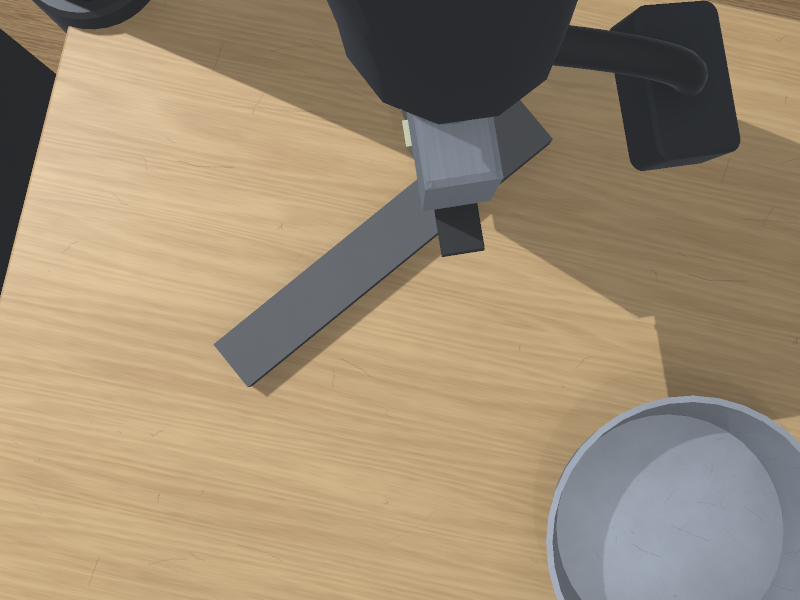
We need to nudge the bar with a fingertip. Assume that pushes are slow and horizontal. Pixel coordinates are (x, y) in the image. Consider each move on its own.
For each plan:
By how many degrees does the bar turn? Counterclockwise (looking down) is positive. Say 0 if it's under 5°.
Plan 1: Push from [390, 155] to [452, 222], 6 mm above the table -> -20
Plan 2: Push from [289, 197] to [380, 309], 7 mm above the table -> 27
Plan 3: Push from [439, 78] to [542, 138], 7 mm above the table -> -14
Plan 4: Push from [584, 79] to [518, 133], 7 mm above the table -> 0
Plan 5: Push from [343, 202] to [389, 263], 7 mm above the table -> 18
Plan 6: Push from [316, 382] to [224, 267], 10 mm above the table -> -29
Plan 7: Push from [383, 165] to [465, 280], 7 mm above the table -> -35
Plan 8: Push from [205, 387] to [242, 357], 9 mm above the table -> 0
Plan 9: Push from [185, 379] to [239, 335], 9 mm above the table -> 0
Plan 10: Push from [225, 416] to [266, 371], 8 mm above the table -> 0
